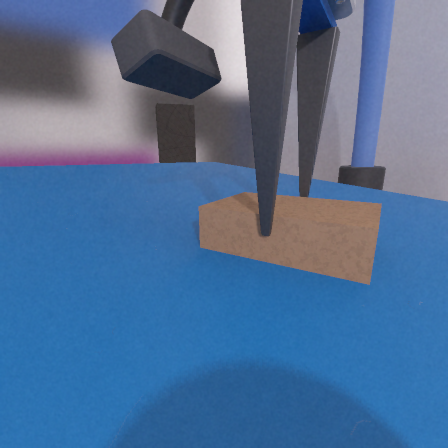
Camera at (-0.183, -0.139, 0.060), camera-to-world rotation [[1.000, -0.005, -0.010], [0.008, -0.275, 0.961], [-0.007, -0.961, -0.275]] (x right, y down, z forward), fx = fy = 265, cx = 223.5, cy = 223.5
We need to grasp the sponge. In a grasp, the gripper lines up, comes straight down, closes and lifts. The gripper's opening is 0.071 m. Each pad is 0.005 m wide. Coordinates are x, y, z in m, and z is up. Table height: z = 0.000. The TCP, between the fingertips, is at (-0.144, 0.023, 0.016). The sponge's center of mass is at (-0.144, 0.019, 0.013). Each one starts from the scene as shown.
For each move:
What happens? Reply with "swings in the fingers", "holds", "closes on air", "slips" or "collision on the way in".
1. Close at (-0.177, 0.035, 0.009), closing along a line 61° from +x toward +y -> holds
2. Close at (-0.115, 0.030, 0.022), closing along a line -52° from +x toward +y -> slips
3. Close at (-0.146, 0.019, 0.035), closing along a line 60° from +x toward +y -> closes on air
